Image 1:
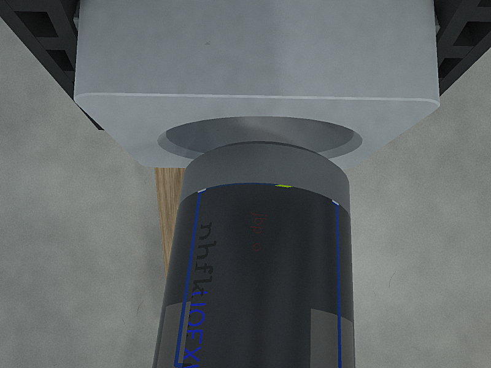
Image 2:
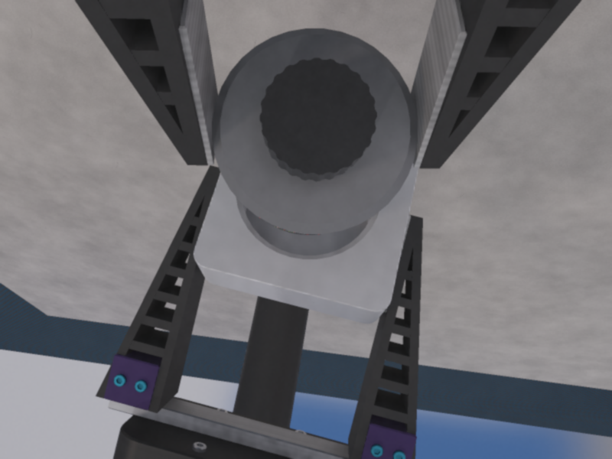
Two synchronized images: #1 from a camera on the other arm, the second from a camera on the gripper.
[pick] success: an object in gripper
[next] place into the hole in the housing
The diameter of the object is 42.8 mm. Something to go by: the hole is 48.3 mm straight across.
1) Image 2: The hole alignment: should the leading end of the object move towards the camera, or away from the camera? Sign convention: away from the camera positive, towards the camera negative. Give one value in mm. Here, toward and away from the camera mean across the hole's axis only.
-2.2
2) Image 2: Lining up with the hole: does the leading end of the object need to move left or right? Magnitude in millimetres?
right, 1.5 mm
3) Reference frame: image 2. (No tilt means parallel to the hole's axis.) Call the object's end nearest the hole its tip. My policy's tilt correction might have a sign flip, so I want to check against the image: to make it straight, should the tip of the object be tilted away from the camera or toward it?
The tip should be tilted toward the camera.
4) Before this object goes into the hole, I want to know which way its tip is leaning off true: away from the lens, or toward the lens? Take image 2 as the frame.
Away from the lens
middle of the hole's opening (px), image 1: (259, 146)
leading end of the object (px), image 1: (265, 181)
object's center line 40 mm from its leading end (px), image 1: (255, 340)
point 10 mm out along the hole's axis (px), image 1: (259, 183)
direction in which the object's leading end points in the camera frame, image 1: [0.08, -0.89, 0.45]
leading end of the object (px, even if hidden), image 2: (306, 172)
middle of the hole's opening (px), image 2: (309, 189)
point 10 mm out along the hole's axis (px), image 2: (310, 177)
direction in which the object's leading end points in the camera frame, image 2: [-0.03, 0.01, 1.00]
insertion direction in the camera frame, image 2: [-0.03, 0.34, 0.94]
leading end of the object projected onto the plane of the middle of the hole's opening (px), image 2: (305, 183)
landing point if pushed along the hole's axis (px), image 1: (265, 147)
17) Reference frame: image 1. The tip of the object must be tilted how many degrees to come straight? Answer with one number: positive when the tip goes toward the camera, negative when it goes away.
+19°
